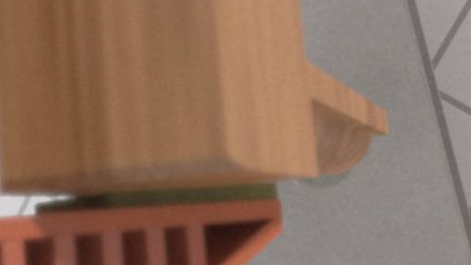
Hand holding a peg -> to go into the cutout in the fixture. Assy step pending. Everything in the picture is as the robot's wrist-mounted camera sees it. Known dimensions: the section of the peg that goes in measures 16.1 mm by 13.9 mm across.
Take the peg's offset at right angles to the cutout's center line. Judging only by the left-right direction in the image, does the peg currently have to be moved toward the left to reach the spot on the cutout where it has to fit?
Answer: Yes
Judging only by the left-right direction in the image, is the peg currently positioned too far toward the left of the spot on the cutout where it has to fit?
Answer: No
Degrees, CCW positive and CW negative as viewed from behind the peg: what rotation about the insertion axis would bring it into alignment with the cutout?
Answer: 6.4°
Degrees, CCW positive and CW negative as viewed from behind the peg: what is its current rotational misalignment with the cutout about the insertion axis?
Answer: -6.4°
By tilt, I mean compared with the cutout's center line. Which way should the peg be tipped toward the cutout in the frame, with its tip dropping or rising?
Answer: rising
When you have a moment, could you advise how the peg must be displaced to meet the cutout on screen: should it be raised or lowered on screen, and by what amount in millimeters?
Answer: Lowered, 9.7 mm
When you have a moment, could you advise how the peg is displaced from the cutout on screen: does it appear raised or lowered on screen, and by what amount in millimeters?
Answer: Raised, 9.7 mm
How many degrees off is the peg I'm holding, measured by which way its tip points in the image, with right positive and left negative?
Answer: 2.1°
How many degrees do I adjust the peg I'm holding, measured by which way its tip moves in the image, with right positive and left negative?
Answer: -2.1°
